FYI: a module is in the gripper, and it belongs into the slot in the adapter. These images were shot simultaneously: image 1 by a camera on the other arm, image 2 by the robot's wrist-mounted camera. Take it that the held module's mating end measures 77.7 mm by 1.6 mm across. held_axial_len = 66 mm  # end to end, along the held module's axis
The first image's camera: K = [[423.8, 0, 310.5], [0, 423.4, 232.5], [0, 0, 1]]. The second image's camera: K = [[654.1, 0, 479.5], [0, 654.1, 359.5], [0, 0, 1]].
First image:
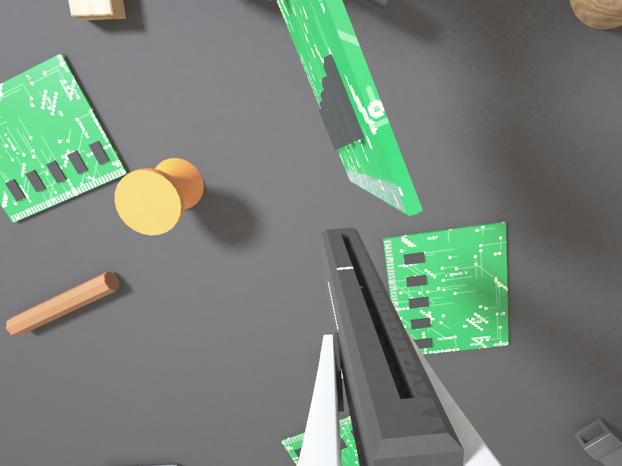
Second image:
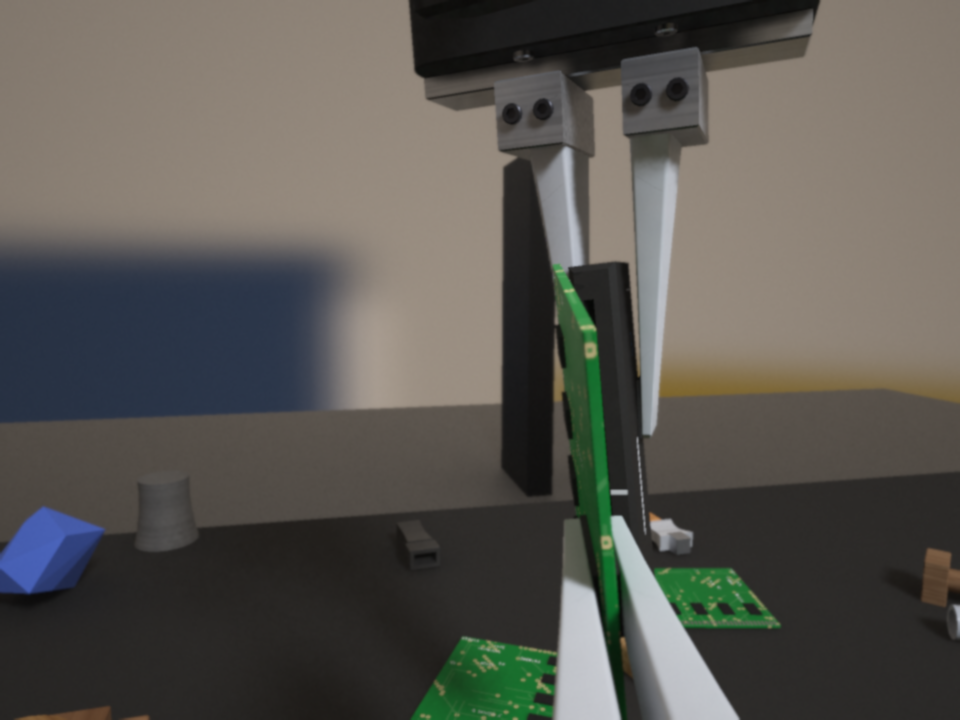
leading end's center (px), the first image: (370, 190)
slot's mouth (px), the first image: (365, 285)
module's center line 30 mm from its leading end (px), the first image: (311, 43)
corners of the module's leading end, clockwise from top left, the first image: (350, 181), (356, 179), (419, 210), (406, 215)
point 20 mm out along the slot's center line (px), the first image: (362, 205)
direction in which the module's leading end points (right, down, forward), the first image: [0.39, 0.91, 0.15]
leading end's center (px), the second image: (572, 437)
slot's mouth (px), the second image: (602, 450)
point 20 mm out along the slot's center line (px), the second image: (583, 471)
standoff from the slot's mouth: 25.7 mm
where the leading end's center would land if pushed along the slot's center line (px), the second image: (597, 415)
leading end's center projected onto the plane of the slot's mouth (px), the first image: (373, 304)

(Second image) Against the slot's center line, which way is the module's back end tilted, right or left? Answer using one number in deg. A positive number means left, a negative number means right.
-19

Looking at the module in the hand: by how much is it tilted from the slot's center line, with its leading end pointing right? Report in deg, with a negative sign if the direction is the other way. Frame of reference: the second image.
-19

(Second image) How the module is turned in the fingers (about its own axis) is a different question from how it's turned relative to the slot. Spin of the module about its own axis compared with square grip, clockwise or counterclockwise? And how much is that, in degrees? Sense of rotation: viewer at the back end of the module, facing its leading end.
counterclockwise, 1°

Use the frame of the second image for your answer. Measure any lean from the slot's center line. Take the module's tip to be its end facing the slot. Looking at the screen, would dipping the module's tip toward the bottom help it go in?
Yes

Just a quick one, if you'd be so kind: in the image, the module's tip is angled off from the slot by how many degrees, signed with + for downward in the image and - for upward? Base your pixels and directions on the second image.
-8°

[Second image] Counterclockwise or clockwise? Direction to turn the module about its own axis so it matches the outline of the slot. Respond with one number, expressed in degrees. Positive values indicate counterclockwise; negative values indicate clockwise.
1

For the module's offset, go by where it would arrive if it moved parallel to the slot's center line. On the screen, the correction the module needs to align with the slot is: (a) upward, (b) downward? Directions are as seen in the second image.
(b) downward

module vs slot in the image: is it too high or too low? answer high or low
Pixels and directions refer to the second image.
high
